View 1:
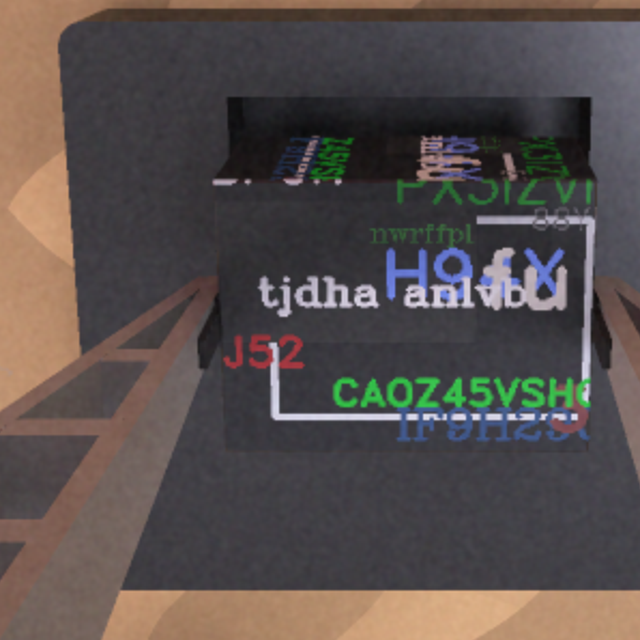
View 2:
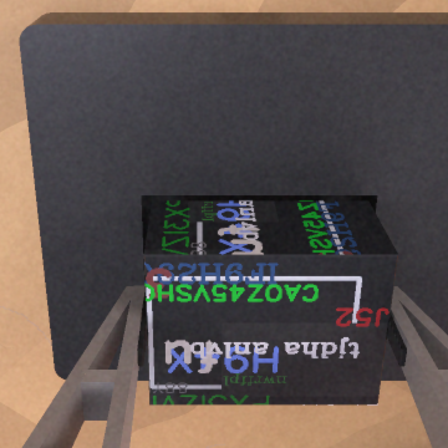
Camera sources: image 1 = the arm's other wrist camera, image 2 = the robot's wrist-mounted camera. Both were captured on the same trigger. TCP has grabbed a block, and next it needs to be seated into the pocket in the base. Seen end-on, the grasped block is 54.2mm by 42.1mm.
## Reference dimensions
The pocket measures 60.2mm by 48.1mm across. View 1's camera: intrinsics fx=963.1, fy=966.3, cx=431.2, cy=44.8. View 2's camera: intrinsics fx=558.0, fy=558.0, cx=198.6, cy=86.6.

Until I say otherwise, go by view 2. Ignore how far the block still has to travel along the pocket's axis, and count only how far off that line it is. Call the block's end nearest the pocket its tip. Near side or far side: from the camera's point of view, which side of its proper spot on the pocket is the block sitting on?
Near side

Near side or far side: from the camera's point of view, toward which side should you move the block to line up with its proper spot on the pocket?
Far side

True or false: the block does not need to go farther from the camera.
False
